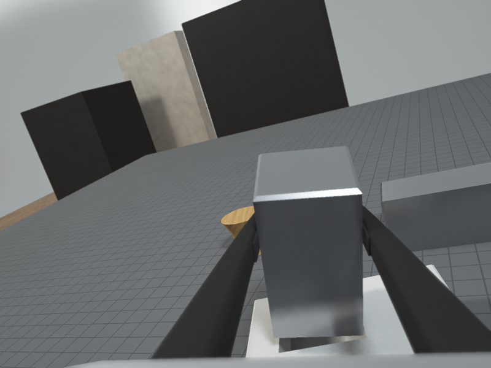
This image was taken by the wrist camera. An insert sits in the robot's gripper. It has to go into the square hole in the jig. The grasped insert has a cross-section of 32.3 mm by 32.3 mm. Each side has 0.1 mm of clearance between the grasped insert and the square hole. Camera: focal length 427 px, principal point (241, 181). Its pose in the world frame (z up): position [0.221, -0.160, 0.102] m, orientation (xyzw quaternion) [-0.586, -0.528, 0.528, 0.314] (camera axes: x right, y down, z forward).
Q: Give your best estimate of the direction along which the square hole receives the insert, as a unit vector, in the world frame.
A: [0.00, 0.00, -1.00]
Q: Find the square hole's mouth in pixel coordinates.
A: (319, 319)
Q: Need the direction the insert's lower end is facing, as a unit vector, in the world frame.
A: [-0.22, -0.17, -0.96]
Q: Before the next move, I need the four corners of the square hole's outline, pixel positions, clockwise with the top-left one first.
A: (281, 304), (354, 289), (366, 337), (278, 353)
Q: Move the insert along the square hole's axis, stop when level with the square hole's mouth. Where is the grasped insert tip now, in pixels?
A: (319, 319)
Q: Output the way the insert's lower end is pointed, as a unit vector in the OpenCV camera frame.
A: [0.14, 0.87, 0.48]
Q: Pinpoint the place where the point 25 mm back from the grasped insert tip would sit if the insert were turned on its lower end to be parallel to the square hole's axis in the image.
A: (299, 250)
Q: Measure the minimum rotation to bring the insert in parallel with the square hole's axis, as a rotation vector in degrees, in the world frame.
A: [10, -13, 0]
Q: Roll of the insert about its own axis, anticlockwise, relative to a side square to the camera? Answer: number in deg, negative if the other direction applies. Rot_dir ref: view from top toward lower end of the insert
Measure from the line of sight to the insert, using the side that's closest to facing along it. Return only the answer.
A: 0
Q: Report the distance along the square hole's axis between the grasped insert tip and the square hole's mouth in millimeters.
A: 6 mm
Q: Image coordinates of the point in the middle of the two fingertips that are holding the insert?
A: (307, 213)
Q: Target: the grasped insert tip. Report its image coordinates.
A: (315, 306)
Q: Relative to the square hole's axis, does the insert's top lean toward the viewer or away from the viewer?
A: Toward
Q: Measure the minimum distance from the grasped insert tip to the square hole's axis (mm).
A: 0 mm
